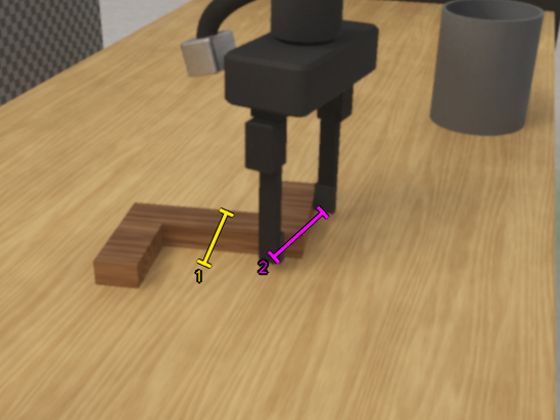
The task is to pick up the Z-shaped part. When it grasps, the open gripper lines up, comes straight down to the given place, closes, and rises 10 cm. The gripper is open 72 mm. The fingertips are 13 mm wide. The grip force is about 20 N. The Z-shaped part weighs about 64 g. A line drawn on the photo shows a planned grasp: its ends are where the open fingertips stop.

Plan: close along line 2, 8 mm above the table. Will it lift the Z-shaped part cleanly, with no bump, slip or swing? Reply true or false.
false
